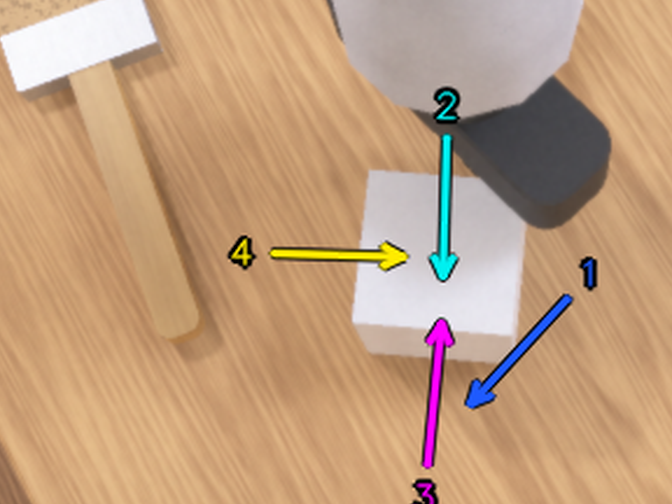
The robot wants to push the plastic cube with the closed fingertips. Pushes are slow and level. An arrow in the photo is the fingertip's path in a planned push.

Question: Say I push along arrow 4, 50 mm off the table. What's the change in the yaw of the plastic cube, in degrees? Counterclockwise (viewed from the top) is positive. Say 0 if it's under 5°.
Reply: 0
